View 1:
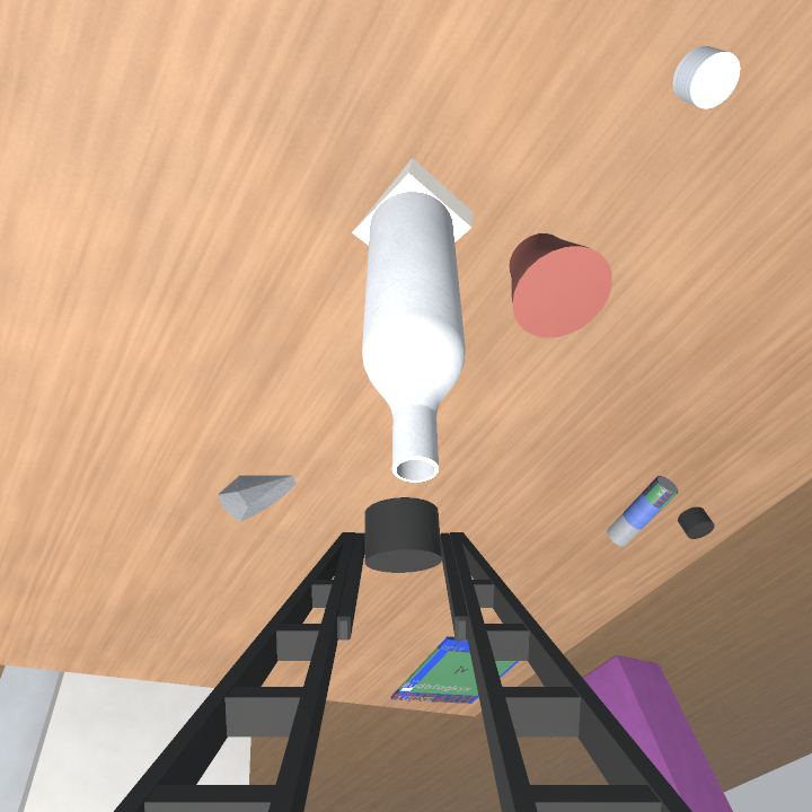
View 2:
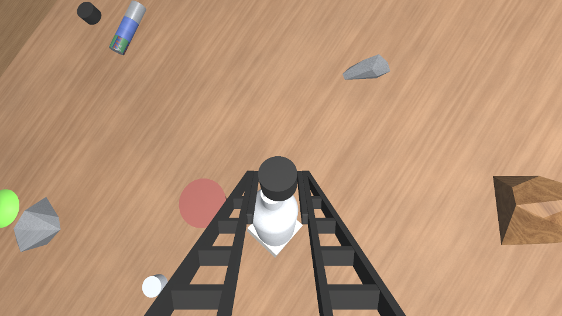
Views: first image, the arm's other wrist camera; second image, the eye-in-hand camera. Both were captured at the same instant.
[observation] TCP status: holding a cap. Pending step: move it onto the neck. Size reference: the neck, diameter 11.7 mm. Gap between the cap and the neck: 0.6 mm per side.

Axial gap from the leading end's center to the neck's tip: 11 mm
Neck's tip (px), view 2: (272, 192)

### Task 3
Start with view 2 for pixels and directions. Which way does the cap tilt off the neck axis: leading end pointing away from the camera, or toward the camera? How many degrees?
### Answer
Toward, 7°

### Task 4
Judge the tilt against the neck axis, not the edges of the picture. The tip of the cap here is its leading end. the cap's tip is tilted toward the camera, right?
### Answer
yes
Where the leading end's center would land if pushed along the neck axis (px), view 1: (401, 472)
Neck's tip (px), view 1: (415, 470)
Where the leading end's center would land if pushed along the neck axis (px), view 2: (278, 190)
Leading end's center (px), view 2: (278, 184)
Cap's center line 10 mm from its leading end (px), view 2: (277, 175)

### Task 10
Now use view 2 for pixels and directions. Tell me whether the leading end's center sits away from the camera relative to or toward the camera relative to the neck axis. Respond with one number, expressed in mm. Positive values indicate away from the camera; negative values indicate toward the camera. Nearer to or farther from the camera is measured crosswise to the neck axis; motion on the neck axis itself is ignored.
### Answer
1

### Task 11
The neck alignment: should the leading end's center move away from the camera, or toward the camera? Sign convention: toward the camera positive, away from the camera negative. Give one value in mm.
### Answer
1

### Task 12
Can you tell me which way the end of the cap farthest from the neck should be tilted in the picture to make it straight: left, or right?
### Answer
Right
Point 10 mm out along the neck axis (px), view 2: (271, 186)

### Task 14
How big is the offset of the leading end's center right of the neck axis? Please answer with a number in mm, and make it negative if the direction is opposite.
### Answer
4

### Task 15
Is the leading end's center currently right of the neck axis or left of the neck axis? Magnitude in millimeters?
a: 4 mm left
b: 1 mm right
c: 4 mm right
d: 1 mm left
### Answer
c
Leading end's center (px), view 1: (401, 511)
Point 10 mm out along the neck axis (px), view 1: (416, 505)
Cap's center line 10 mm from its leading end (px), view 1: (403, 552)
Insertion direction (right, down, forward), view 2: [0.00, 0.36, 0.93]
